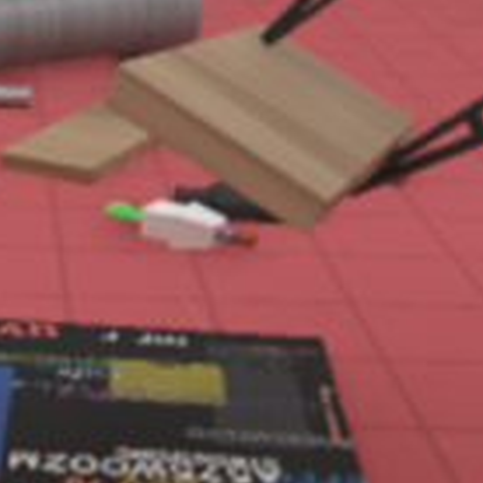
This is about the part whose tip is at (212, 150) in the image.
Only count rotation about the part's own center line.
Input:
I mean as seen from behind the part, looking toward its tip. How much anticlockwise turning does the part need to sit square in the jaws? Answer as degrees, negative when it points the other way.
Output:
+26.1
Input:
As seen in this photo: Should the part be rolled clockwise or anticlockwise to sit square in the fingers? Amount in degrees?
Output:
26.1° clockwise
